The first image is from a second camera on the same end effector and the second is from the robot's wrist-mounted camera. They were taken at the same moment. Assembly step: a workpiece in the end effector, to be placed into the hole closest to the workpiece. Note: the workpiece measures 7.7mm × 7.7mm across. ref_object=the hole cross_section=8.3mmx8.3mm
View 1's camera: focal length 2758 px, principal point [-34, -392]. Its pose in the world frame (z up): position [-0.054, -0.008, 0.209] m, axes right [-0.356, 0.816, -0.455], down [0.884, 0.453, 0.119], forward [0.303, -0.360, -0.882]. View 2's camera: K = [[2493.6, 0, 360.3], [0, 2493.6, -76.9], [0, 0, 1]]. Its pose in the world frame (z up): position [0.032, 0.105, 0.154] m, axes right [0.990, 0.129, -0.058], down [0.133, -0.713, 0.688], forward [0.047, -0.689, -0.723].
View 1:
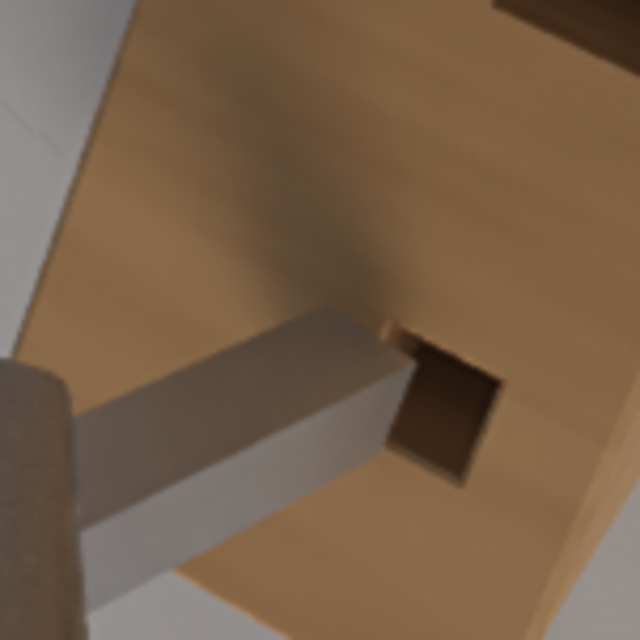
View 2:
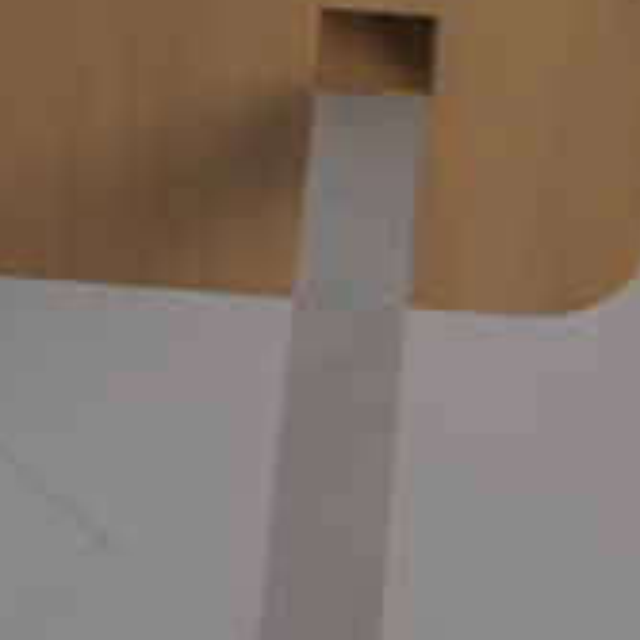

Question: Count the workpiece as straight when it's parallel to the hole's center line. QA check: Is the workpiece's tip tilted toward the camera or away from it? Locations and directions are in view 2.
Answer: The tip is tilted 11.6° toward the camera.
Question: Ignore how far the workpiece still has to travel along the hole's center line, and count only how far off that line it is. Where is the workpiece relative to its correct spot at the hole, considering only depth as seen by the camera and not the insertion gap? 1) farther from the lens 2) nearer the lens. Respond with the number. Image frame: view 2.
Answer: 1
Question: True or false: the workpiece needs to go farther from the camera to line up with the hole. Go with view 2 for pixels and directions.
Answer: False
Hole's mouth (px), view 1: [425, 402]
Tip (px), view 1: [355, 377]
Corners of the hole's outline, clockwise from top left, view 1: [391, 324], [500, 382], [459, 481], [352, 423]
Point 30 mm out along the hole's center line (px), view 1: [271, 587]
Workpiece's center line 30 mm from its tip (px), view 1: [111, 498]
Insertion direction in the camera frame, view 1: [0.46, -0.12, 0.88]
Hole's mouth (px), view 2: [372, 55]
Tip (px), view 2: [367, 118]
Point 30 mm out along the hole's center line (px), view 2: [347, 398]
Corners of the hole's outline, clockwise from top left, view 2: [317, 11], [434, 20], [426, 99], [313, 90]
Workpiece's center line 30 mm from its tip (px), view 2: [331, 509]
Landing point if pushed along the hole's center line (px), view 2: [368, 100]
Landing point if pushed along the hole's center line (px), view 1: [363, 368]
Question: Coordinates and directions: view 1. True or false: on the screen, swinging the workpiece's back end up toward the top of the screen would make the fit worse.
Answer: True
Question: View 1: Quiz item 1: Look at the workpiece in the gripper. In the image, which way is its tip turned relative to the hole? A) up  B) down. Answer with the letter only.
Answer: B
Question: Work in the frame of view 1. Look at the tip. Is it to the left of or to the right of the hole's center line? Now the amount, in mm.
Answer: Left, 4.6 mm
